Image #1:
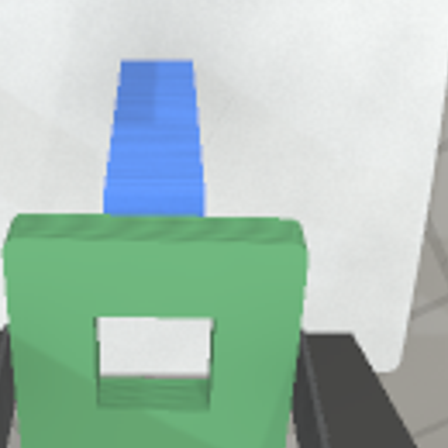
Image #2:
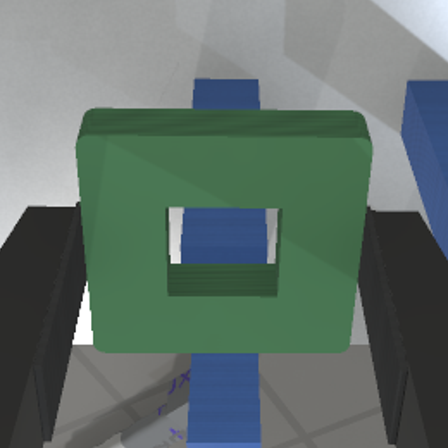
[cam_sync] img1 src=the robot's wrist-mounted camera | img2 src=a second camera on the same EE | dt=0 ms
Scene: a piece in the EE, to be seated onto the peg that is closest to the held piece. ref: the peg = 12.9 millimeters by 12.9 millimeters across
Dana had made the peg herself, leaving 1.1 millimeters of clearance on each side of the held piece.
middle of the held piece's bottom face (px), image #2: (223, 221)
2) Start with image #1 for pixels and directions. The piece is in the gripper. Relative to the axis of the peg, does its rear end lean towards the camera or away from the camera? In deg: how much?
0.5° towards
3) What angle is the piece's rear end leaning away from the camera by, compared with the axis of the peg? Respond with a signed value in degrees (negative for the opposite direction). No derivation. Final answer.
-0.5
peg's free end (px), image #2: (224, 280)
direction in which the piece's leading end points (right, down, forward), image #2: [-0.02, -0.51, 0.86]
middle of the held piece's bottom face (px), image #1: (154, 334)
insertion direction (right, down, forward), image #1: [-0.01, -0.50, 0.86]
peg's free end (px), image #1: (154, 238)
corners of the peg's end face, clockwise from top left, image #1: (103, 194), (205, 194), (202, 280), (106, 279)
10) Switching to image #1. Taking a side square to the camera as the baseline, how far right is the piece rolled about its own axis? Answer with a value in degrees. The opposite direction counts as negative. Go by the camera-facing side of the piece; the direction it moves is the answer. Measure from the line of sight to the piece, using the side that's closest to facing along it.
-0.7
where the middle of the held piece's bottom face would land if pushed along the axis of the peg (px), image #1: (154, 321)
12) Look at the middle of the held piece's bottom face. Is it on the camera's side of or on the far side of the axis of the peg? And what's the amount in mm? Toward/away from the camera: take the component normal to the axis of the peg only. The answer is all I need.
13 mm to the far side
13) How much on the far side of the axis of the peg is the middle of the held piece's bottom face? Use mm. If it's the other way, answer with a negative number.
13
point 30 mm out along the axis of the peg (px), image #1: (151, 386)
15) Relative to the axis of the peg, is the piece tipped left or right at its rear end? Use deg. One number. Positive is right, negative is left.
-0.5
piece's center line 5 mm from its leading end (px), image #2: (223, 244)
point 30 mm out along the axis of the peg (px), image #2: (221, 444)
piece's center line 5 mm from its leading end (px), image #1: (154, 356)
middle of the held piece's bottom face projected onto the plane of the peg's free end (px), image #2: (223, 208)
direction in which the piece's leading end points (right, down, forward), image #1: [0.00, -0.50, 0.87]
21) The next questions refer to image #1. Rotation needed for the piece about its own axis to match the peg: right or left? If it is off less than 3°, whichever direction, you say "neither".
neither
